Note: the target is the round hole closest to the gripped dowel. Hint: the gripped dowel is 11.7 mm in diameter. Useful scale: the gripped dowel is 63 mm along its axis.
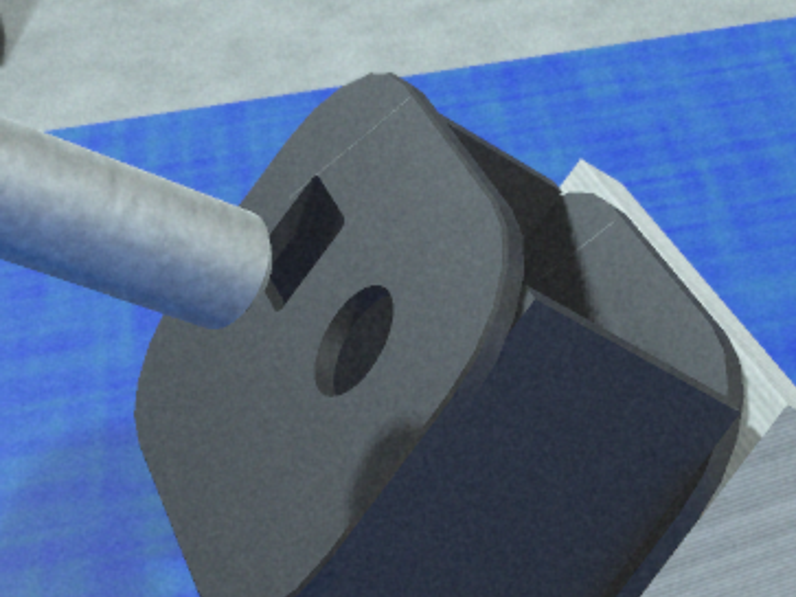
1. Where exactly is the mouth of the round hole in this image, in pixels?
(353, 340)

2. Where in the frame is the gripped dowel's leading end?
(245, 275)

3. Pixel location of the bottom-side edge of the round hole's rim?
(323, 394)

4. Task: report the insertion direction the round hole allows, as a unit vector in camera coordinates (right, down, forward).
[0.66, 0.47, 0.59]

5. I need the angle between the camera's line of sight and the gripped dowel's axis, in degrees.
56.2°

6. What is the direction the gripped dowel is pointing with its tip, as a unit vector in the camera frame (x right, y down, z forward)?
[0.62, 0.35, 0.71]

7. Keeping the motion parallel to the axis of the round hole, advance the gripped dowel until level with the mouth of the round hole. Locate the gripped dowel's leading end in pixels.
(367, 338)

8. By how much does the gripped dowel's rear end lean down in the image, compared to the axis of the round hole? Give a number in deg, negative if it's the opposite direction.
6.1

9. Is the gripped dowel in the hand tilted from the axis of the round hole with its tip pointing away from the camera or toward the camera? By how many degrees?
away, 7.8°

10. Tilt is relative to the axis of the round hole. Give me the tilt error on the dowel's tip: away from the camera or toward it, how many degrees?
Away from the camera, 7.8°

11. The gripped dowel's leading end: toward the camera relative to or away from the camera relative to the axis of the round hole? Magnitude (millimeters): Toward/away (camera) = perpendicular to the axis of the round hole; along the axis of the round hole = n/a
toward, 2 mm

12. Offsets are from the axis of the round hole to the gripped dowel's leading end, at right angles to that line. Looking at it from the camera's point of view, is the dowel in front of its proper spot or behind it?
front
